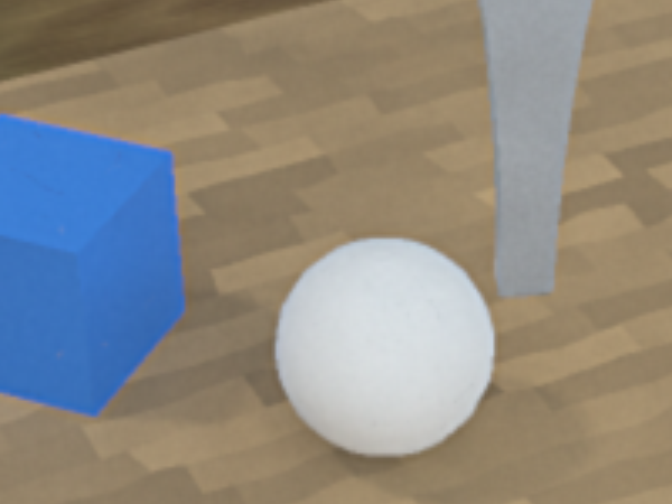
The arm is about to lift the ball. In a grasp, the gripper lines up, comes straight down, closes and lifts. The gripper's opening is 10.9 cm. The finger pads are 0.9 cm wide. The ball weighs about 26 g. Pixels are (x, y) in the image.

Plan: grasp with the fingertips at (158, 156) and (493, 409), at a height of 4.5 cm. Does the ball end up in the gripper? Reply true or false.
false
